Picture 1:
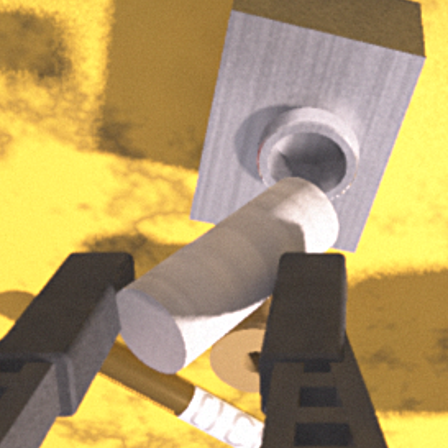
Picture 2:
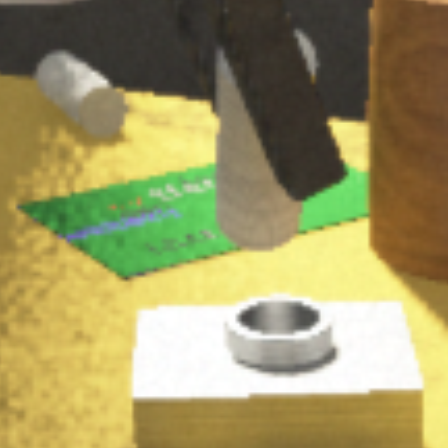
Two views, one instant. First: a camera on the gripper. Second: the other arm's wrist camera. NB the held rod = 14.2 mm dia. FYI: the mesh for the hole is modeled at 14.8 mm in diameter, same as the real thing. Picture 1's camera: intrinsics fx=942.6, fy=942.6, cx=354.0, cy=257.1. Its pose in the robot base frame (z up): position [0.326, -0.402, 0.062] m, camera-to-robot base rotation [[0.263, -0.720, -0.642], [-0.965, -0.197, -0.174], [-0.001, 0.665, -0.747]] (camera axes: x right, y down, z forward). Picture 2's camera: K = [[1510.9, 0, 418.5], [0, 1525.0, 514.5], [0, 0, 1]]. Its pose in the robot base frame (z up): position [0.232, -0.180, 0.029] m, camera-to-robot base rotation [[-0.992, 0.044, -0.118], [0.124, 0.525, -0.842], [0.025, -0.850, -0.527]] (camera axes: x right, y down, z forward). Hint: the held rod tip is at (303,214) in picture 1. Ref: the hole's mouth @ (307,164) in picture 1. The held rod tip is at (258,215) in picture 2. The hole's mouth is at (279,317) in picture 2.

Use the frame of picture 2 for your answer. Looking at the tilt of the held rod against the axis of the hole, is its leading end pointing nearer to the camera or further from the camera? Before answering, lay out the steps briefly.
If it were straight, the held rod would be seen about 69° from end-on
It's seen about 36° from end-on
Its tail end leans 69 - 36 = 33° nearer to the camera, so its leading end points further from the camera
So: further
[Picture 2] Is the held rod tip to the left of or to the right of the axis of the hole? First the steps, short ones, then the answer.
Leading end at (258,215), hole at (279,317)
Gap along the axis ≈ 18.6 mm
Pushed straight in, it lands at (261,319)
Its miss has a component of 17.3 px to the left
Scale that way ≈ 5.81 px/mm
Offset = 17.3 / 5.81 = 3.0 mm
So: left
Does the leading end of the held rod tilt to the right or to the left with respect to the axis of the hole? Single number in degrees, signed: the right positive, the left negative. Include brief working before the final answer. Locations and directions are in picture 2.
Leading end at (258,215)
10 mm back along its center line: (260,178)
If it were straight, that would be at (256,156)
The difference has a component of 3.5 px to the right
At about 6.23 px/mm, that's 3.5 / 6.23 = 0.6 mm
Its tail end leans asin(0.6 / 10) = 3° that way, so its leading end points to the left
So: -3
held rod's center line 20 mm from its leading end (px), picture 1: (228,271)
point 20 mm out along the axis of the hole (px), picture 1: (303,234)
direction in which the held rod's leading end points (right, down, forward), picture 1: [0.55, -0.47, 0.69]
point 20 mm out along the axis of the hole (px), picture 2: (276,205)
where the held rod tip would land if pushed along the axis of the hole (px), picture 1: (307,151)
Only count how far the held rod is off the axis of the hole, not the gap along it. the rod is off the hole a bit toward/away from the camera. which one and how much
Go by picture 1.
toward, 3.1 mm
